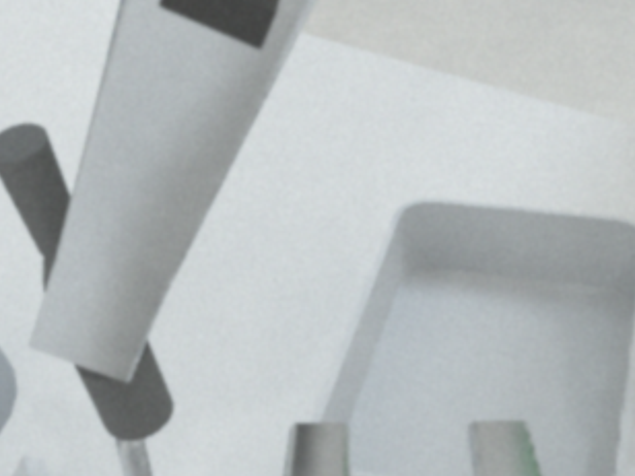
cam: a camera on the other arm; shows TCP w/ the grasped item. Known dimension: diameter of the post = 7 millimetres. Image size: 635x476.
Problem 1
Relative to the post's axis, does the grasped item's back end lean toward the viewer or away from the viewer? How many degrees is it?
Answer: toward, 5 degrees

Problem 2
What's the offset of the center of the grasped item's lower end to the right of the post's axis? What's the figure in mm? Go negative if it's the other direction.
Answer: +3.4

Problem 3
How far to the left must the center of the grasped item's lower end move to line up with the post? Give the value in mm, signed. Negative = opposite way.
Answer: +3.4

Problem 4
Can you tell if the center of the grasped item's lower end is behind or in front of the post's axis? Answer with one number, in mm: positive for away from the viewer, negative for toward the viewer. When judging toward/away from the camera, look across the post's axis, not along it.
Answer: -1.0

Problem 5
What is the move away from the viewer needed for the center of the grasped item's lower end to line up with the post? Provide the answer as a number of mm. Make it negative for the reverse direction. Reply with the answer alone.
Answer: +1.0

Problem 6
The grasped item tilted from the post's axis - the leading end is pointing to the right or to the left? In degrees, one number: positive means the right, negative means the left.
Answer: +8

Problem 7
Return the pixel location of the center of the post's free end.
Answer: [128, 435]

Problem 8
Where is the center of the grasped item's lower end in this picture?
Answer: [138, 413]

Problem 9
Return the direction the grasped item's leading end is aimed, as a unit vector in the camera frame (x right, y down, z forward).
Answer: [0.17, 0.62, 0.76]

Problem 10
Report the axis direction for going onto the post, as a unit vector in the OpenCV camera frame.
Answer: [0.06, 0.72, 0.70]

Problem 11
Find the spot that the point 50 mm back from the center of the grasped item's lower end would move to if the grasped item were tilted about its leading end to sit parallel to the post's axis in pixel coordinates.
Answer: [98, 233]

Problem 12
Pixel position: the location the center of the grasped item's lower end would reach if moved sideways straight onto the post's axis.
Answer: [123, 413]

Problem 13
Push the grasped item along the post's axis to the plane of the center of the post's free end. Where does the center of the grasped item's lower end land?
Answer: [143, 435]
